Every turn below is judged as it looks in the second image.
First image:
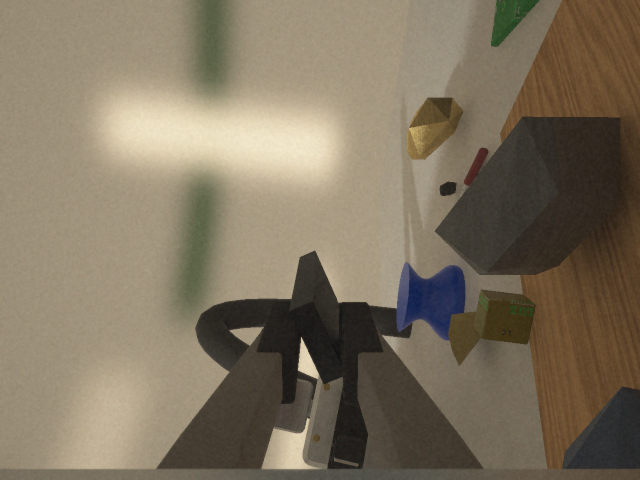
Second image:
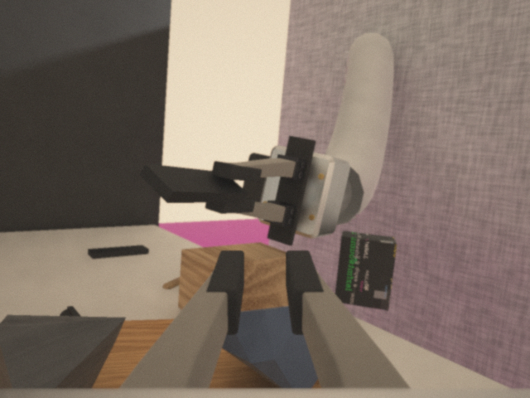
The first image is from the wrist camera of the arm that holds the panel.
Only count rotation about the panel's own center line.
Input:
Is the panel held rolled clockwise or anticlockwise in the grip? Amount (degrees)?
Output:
24 degrees clockwise
